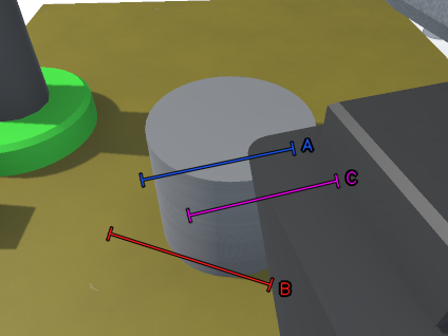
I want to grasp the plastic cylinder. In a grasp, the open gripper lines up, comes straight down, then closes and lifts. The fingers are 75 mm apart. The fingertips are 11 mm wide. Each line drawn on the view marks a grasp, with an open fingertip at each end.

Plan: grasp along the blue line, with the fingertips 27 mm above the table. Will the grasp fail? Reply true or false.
false
